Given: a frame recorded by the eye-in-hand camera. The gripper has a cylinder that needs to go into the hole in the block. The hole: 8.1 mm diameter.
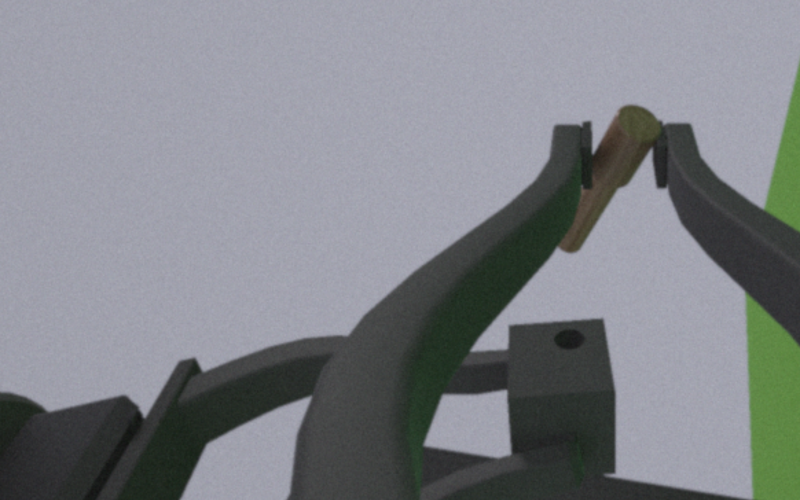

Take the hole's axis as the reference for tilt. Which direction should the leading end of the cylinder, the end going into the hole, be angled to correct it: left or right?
right
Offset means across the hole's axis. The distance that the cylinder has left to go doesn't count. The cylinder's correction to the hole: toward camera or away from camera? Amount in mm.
Toward camera, 4.6 mm.
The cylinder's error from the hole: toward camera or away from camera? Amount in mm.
Away from camera, 4.6 mm.
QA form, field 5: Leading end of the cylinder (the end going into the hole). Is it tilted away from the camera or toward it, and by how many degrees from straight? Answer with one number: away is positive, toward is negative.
26°
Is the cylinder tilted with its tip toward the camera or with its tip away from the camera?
It's tilted 26° with its tip away from the camera.
